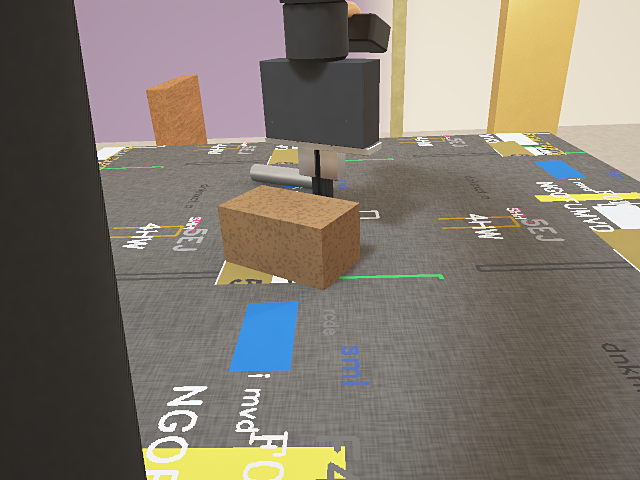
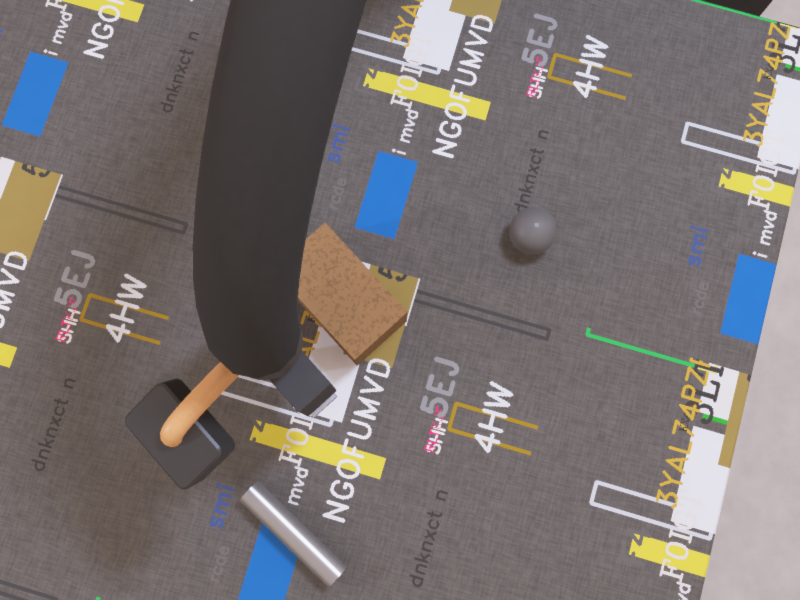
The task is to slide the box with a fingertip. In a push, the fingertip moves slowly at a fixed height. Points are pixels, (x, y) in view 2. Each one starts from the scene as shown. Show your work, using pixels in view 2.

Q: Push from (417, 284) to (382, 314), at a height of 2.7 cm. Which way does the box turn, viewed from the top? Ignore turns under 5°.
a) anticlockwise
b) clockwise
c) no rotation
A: Center of mass: (341, 295)
Looking along the push, its line passes 3.4 cm left of the center of mass.
Pushing on the left turns it clockwise.
Answer: b

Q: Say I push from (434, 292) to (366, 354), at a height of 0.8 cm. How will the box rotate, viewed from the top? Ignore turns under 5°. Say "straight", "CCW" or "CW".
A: Center of mass: (341, 295)
Looking along the push, its line passes 4.6 cm left of the center of mass.
Pushing on the left turns it clockwise.
Answer: CW

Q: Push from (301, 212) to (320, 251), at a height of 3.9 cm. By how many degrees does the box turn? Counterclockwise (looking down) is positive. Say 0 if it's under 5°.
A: Center of mass: (341, 295)
The line of the push goes through the center of mass.
That leaves almost no lever to turn it.
Answer: 0

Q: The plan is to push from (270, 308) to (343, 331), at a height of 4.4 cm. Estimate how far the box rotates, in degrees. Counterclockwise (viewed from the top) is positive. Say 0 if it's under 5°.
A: Center of mass: (341, 295)
Looking along the push, its line passes 2.9 cm right of the center of mass.
Pushing on the right turns it counterclockwise.
Answer: 15

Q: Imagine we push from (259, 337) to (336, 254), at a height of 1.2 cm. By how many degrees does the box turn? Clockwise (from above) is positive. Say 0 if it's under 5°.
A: Center of mass: (341, 295)
Looking along the push, its line passes 2.8 cm left of the center of mass.
Pushing on the left turns it clockwise.
Answer: 44

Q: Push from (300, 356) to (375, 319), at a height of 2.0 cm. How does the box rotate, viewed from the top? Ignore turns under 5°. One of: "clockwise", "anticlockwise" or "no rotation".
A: Center of mass: (341, 295)
Looking along the push, its line passes 2.9 cm right of the center of mass.
Pushing on the right turns it counterclockwise.
Answer: anticlockwise

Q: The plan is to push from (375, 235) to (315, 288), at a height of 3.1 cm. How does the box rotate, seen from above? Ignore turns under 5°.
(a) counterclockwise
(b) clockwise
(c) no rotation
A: Center of mass: (341, 295)
Looking along the push, its line passes 1.7 cm right of the center of mass.
Pushing on the right turns it counterclockwise.
Answer: a
